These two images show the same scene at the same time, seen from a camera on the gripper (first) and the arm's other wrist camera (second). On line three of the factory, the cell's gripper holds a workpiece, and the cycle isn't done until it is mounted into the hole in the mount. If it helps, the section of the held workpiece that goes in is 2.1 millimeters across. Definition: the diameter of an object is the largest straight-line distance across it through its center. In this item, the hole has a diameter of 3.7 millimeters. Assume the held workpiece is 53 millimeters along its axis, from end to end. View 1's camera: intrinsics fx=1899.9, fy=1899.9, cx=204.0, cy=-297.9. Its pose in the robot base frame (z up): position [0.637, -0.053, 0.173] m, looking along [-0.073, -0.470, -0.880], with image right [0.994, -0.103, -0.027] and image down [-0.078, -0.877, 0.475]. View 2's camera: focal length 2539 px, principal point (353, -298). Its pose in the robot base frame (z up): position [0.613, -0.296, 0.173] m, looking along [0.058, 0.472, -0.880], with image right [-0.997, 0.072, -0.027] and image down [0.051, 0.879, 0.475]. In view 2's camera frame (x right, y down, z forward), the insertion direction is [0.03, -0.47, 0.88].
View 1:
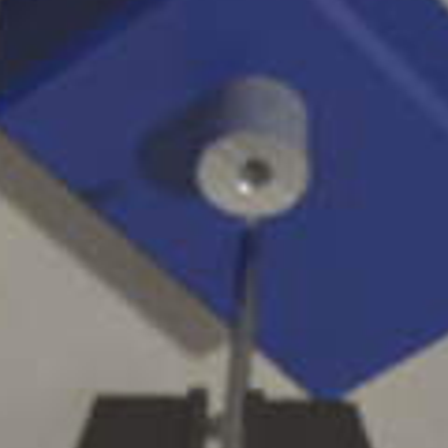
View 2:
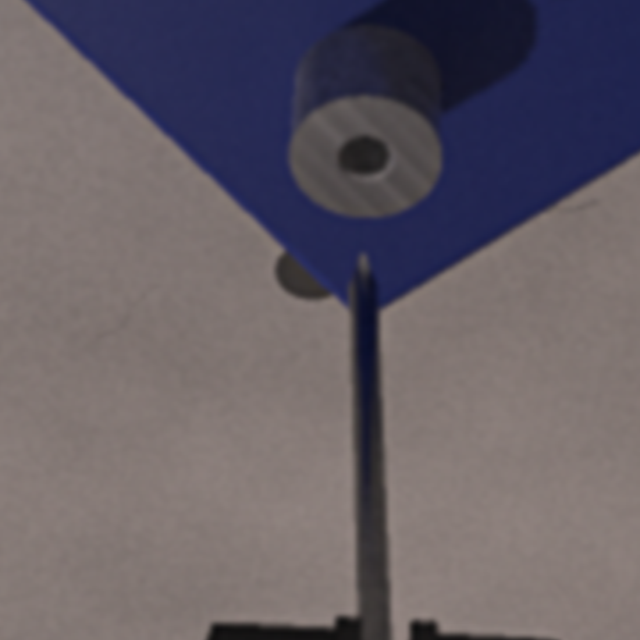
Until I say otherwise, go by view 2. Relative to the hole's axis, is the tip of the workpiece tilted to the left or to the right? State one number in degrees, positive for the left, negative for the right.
3
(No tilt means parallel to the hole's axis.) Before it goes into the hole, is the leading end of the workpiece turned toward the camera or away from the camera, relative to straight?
toward
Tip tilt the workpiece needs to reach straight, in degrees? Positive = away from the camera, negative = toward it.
+5°
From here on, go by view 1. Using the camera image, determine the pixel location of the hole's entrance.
(252, 174)
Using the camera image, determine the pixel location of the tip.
(252, 215)
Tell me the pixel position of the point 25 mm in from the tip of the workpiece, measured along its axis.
(235, 409)
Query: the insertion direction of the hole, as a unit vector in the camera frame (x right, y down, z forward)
[0.03, -0.47, 0.88]
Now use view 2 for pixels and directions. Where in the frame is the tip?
(362, 255)
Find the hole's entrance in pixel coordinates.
(365, 157)
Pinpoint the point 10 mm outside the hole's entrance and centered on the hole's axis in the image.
(362, 251)
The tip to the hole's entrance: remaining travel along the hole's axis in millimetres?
8 mm
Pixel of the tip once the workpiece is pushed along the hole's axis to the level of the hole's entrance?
(365, 181)
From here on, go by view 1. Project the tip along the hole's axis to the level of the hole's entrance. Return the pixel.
(252, 158)
